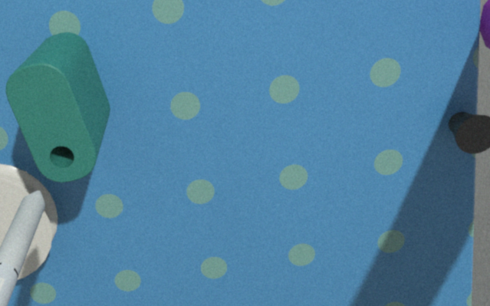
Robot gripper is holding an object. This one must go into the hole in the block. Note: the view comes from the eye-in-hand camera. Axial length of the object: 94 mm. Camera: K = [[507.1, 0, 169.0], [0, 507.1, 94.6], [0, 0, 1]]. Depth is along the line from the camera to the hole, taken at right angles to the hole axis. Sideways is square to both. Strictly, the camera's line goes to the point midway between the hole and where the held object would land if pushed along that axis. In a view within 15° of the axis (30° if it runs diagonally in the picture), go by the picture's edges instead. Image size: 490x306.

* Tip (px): (38, 192)
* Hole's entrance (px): (61, 157)
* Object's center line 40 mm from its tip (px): (9, 260)
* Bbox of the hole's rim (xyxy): [49, 146, 74, 167]
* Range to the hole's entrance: 24.2 cm
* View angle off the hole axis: 29°
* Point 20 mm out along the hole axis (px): (52, 178)
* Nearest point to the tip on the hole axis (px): (44, 197)
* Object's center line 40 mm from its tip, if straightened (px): (8, 256)
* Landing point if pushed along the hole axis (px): (56, 152)

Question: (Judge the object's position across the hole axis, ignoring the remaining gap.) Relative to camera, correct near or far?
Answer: Far

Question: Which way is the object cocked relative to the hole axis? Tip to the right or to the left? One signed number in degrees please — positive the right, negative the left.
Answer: -1

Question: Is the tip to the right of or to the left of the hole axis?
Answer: Left

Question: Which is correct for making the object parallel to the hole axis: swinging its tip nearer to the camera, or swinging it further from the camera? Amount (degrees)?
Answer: Further, 2°

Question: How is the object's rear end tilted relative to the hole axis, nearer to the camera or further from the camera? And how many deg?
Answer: Further, 2°
